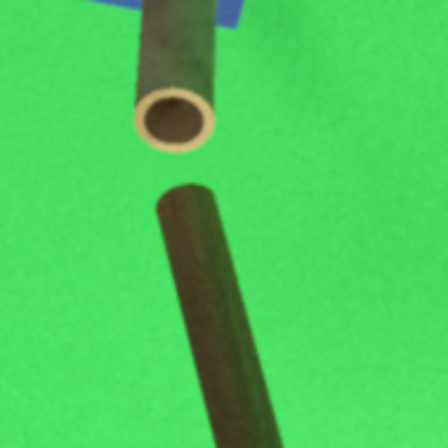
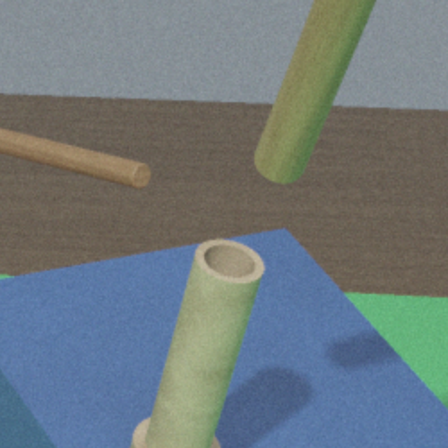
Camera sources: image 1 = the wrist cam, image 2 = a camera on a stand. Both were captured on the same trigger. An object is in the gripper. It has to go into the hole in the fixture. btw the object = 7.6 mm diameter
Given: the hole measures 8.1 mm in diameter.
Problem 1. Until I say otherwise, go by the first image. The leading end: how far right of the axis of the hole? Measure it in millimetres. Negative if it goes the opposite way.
1.7
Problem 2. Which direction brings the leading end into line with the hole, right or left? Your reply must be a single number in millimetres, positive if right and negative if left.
-1.7
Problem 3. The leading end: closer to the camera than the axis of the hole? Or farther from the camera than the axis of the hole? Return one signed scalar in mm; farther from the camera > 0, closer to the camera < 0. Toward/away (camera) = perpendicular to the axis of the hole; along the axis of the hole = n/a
-2.6
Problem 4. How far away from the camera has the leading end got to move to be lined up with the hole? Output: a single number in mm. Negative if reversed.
2.6
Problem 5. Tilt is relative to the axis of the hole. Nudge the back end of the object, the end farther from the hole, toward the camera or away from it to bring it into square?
Toward the camera
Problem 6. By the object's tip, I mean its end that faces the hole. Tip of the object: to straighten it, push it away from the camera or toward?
Away
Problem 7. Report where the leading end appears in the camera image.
(184, 199)
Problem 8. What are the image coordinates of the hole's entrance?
(174, 121)
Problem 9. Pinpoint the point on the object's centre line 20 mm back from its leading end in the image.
(220, 336)
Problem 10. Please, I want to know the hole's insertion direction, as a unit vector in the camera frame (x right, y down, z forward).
[-0.01, -0.80, 0.60]
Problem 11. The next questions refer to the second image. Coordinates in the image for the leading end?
(278, 164)
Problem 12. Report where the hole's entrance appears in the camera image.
(229, 261)
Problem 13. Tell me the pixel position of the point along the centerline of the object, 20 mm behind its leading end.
(315, 73)
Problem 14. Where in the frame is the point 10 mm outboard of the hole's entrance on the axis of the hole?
(245, 206)
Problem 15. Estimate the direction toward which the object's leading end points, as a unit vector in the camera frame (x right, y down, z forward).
[-0.22, 0.46, 0.86]
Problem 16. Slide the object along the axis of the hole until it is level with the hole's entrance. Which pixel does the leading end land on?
(249, 263)
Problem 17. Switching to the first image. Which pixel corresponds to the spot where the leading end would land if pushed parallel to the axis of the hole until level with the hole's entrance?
(187, 106)
